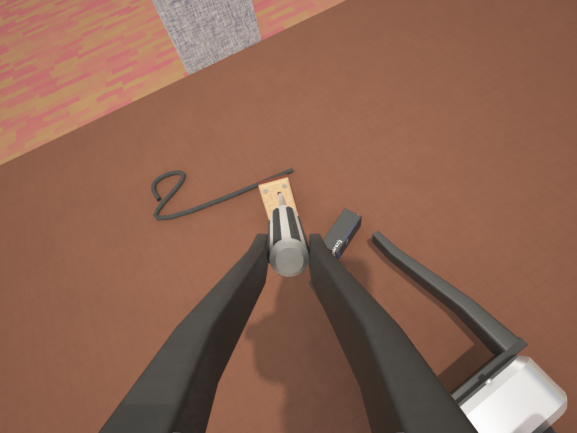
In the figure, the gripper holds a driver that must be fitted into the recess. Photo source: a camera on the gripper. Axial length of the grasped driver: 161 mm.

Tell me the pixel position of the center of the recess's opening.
(279, 194)
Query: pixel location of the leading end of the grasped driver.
(280, 194)
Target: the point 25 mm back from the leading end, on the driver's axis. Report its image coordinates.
(281, 200)
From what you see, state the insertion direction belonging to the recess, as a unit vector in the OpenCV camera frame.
[-0.06, -0.35, 0.94]
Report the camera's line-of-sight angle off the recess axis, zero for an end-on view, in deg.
17
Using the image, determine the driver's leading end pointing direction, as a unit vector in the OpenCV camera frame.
[-0.05, -0.26, 0.96]
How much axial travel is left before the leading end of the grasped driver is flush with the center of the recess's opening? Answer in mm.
Unclear at this size: roughly 0 to 29 mm. A closer look would help.
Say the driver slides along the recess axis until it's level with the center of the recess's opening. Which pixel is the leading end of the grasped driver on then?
(280, 193)
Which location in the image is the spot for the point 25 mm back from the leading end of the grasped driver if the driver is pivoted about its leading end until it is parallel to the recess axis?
(281, 203)
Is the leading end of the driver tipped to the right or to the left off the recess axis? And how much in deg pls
0°
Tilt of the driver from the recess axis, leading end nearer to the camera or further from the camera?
further
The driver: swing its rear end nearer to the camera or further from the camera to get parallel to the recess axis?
further
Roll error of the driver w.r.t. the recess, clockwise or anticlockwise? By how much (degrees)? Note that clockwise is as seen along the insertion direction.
Unclear from this view: somewhere between 30° clockwise and 22° anticlockwise. I'd look again from closer, or from another side.
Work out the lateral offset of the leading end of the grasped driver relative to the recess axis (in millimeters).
0.8
